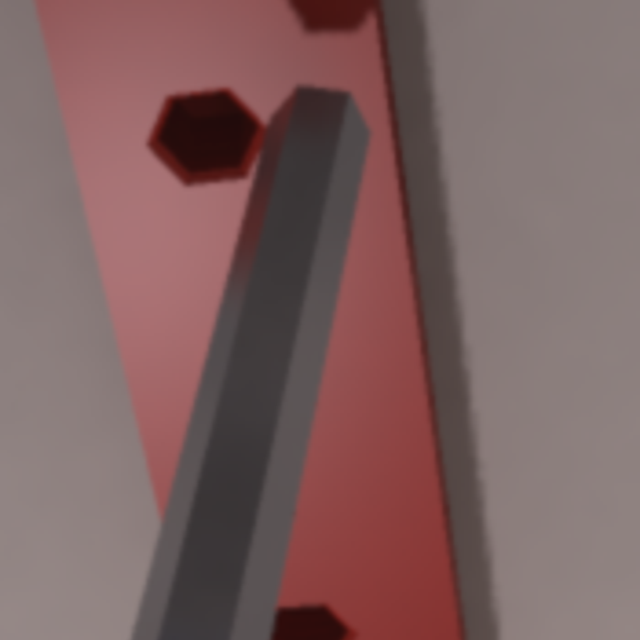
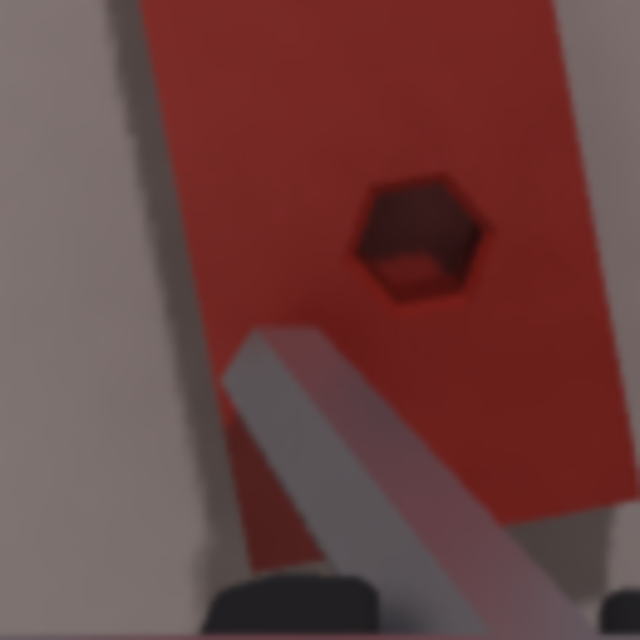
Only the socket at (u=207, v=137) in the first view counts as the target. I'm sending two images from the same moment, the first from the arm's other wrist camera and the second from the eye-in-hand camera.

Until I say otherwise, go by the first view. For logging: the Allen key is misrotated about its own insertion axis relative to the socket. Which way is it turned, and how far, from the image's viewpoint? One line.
clockwise 13 degrees
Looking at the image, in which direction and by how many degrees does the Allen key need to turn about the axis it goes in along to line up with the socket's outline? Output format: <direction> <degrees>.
counterclockwise 13
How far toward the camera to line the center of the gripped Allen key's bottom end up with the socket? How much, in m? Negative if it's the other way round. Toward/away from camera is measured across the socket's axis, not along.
-0.0065
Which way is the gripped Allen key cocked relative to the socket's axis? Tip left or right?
Right
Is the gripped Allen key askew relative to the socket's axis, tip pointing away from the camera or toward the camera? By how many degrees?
2 deg toward
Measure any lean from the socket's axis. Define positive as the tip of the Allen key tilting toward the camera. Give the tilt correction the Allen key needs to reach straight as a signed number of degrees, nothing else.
-2
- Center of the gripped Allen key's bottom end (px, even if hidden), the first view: [320, 122]
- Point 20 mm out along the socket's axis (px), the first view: [195, 297]
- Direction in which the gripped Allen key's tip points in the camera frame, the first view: [0.22, -0.63, 0.74]
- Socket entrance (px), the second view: [419, 245]
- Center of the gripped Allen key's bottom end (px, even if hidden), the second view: [282, 380]
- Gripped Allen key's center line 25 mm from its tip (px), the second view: [344, 462]
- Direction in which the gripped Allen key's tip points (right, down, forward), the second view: [-0.14, -0.06, 0.99]
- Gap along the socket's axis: 0.0078 m
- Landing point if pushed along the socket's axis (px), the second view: [283, 355]
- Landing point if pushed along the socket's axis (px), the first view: [320, 64]
